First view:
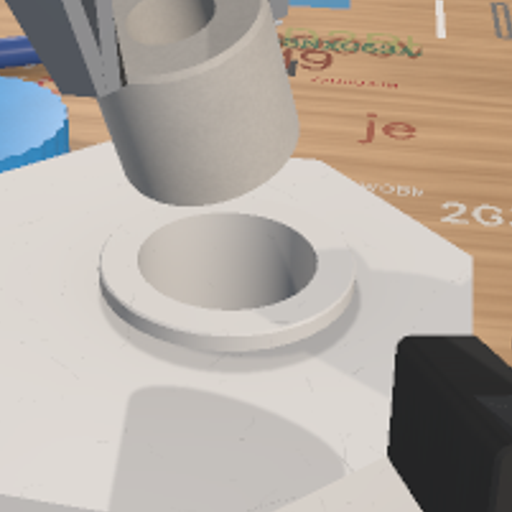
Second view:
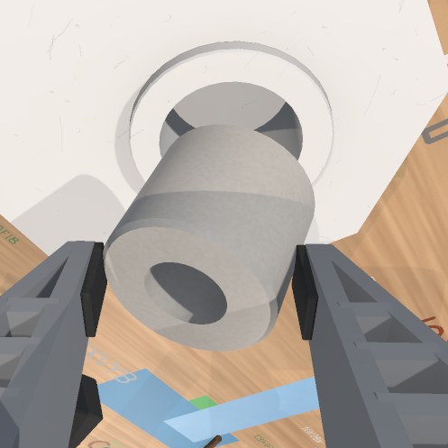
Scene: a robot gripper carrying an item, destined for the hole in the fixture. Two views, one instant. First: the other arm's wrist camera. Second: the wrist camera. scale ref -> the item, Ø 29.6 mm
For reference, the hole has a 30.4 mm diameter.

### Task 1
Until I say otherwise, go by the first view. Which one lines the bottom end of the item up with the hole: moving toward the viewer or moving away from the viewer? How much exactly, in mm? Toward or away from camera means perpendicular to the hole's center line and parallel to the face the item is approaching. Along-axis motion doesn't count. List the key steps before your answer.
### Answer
The first view: leading end at (209,140), hole at (227,258)
The second view: leading end at (235,194), hole at (230,146)
Let g be the gap along the axis, d the offset away from the first view's camera, and s the offset to the right in the first view
s ≈ -3.3 mm
In the first view it looks 18.9 mm out along the axis: 0.84 g + 0.54 d = 18.9
In the second view it looks 8.8 mm out along the axis: 0.6 g - 0.47 d + 0.65 s = 8.8
Solving: g = 20.6 mm, d = 3.0 mm
=> 3.0 mm toward
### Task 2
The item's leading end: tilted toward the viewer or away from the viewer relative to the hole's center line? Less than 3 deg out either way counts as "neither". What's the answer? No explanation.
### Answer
Away
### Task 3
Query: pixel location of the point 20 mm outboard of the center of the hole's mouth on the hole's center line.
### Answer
(230,152)
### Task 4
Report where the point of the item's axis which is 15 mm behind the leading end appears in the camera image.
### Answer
(187,69)
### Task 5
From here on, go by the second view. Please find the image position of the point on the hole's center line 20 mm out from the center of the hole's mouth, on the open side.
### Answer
(233,210)
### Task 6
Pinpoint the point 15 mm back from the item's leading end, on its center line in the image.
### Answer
(207,249)
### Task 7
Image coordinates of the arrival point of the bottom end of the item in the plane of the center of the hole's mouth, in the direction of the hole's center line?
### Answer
(232,128)
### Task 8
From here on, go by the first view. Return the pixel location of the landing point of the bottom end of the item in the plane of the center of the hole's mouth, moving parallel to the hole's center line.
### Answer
(208,248)
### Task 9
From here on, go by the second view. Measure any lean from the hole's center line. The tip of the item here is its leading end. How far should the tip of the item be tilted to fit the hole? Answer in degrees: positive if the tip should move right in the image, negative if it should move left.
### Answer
-20°
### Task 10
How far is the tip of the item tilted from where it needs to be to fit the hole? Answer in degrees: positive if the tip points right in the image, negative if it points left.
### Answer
+20°
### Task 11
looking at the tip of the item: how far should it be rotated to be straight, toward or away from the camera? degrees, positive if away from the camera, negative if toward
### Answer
-3°
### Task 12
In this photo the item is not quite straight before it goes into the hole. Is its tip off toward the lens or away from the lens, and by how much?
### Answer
Away from the lens, 3°
